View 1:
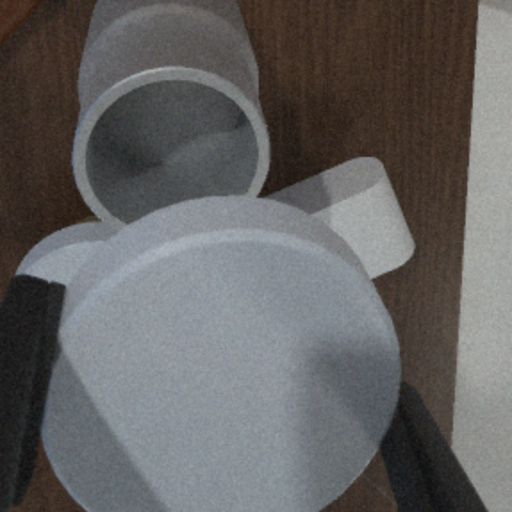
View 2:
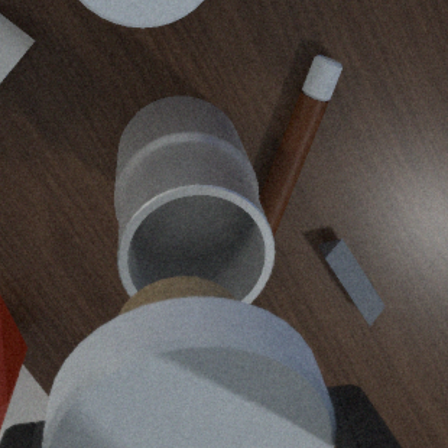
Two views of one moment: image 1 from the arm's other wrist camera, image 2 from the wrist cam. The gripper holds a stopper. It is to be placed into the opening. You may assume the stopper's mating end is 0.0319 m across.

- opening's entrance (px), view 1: (173, 159)
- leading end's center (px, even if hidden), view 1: (206, 272)
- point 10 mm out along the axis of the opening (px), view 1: (174, 186)
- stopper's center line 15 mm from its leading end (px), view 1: (216, 332)
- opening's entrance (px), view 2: (197, 258)
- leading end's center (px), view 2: (180, 330)
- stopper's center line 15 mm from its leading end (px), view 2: (186, 390)
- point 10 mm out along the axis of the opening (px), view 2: (201, 281)
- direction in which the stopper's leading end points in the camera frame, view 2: [-0.14, -0.39, 0.91]
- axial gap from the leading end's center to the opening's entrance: 29.7 mm
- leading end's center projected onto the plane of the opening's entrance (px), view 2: (172, 254)
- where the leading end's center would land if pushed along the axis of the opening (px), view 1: (197, 176)
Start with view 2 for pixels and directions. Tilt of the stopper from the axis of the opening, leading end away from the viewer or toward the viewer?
toward
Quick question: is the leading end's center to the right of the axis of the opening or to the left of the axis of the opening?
left
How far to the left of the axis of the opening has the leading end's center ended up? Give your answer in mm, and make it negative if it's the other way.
5.5
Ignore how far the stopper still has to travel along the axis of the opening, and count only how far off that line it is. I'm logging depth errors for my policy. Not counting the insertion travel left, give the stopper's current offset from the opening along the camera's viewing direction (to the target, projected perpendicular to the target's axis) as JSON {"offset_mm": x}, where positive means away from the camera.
{"offset_mm": -2.1}
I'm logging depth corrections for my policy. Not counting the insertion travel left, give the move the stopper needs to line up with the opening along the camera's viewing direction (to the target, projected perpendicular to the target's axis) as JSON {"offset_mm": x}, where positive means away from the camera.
{"offset_mm": 2.1}
